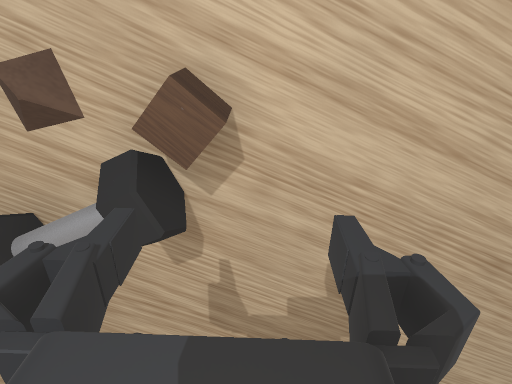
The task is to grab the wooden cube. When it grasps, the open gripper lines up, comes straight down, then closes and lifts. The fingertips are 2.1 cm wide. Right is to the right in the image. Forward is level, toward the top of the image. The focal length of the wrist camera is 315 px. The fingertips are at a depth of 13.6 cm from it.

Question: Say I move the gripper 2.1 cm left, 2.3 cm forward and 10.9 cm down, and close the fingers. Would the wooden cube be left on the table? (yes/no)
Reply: yes

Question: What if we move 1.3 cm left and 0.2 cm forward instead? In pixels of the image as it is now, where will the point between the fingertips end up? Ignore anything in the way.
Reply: [205, 227]

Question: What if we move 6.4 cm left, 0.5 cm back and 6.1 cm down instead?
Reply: [138, 180]
